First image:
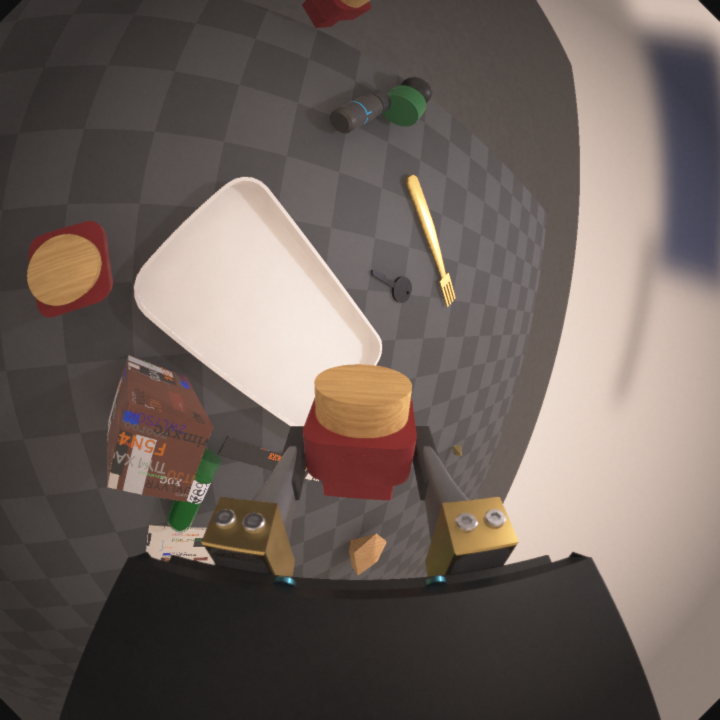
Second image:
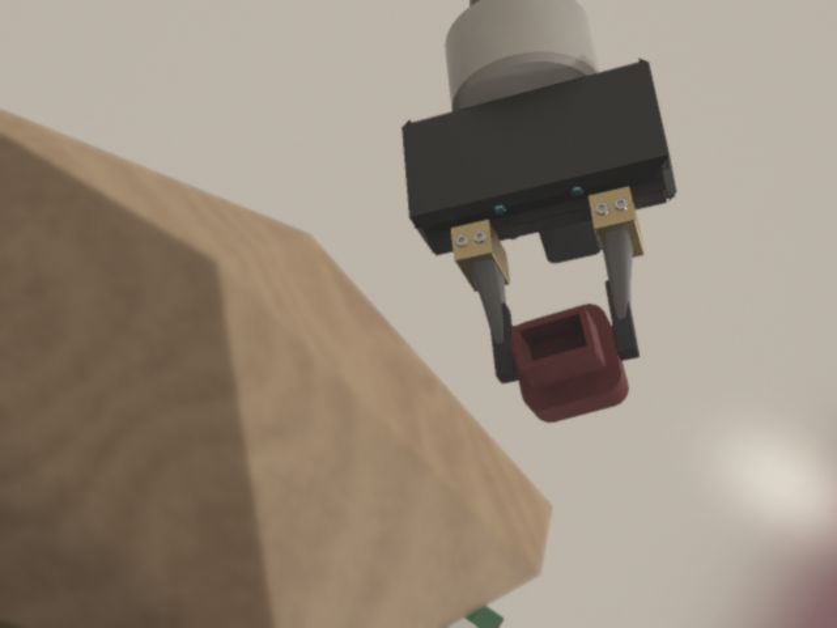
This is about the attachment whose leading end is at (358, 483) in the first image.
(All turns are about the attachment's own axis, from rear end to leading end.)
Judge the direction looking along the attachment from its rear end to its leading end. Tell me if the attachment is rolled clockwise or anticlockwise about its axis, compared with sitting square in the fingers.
clockwise
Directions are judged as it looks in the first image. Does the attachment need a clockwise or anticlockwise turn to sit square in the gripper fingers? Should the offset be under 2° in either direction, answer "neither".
anticlockwise
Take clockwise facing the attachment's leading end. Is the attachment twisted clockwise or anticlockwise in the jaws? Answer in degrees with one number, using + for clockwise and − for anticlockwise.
-4
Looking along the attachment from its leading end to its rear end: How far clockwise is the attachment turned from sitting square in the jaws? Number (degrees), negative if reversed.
-4
